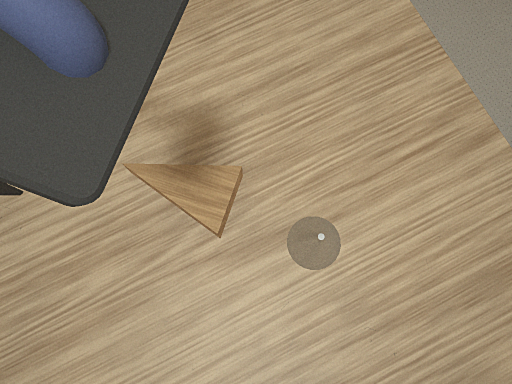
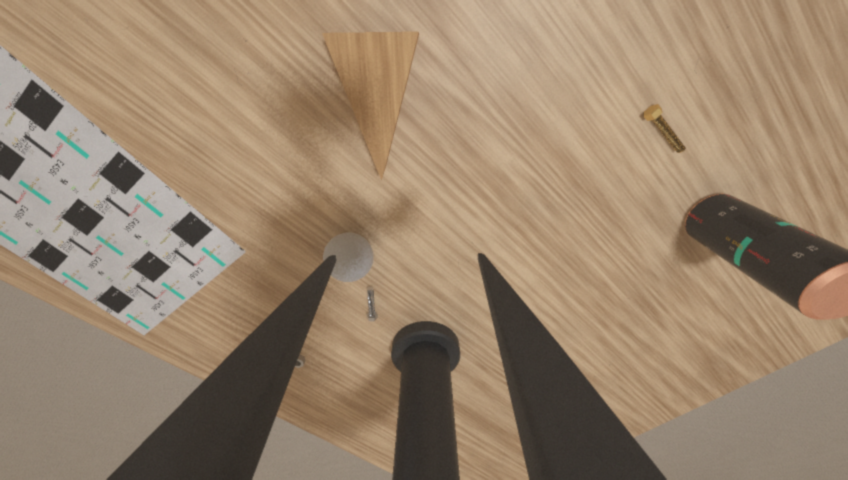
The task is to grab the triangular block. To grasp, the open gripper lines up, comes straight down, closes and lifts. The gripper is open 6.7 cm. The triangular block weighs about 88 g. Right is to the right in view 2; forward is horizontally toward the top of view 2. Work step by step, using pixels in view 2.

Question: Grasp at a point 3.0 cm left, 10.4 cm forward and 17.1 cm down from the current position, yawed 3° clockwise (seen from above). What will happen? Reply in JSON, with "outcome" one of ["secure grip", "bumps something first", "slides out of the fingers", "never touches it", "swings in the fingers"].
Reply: Open fingertips: (331, 22) and (418, 26)
Their height above the table: 1.9 cm
Way in: clear.
Between the pads: nothing. They close 0.2 cm to the side of it.
Answer: {"outcome": "never touches it"}
